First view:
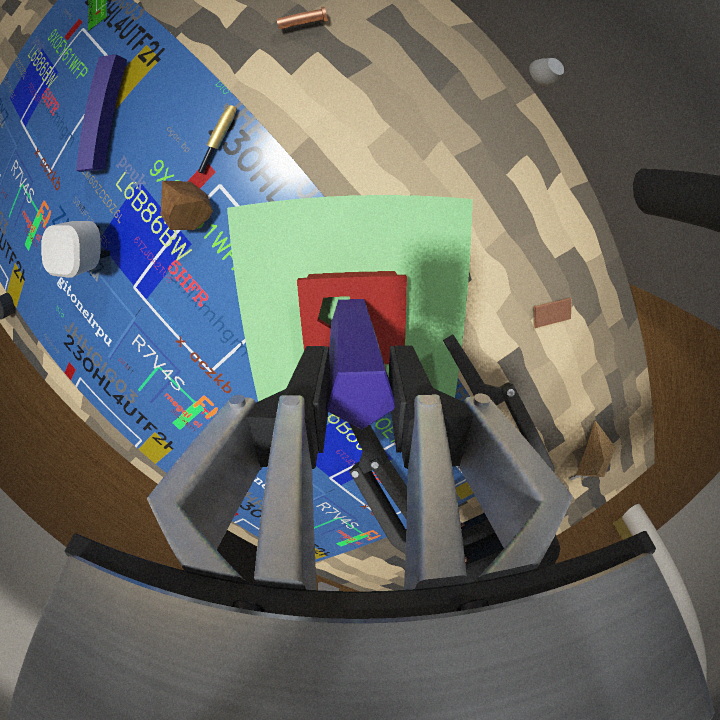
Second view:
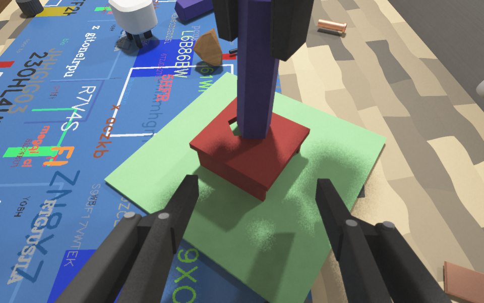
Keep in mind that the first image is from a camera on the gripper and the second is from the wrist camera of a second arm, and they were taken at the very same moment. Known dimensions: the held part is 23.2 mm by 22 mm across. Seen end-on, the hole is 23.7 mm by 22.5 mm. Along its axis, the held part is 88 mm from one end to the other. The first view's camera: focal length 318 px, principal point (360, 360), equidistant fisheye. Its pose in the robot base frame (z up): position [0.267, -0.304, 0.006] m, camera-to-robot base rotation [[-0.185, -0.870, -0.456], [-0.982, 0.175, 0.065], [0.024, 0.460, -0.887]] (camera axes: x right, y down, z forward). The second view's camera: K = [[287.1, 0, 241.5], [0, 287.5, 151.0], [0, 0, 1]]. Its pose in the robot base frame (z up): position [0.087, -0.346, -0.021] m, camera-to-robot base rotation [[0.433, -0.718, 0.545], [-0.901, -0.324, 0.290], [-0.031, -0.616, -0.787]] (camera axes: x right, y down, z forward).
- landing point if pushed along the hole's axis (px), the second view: (253, 130)
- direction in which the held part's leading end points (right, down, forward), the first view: [-0.06, -0.43, 0.90]
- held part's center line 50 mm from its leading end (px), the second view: (258, 64)
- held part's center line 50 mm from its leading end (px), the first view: (355, 351)
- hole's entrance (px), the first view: (337, 313)
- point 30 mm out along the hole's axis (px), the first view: (334, 333)

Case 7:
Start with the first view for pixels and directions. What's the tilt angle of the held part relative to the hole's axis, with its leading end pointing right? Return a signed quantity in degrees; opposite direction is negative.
-2.0

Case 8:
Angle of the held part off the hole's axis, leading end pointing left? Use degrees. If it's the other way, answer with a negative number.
+2.0
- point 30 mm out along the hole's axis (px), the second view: (243, 90)

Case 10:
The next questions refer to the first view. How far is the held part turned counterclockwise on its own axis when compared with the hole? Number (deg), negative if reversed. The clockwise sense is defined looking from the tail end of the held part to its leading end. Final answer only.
-1.4
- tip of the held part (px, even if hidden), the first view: (351, 315)

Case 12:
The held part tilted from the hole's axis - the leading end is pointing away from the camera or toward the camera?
away

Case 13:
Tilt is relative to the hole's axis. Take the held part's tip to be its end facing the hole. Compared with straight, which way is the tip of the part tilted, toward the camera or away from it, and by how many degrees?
Away from the camera, 2.2°
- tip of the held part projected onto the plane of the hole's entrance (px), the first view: (351, 314)
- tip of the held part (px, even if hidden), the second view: (253, 128)
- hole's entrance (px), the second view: (244, 124)

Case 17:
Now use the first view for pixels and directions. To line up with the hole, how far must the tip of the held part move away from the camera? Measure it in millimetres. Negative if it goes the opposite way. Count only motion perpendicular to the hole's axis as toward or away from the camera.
0

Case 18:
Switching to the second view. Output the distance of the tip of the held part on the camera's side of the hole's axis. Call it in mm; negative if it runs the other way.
+5

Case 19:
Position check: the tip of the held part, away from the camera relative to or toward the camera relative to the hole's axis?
toward
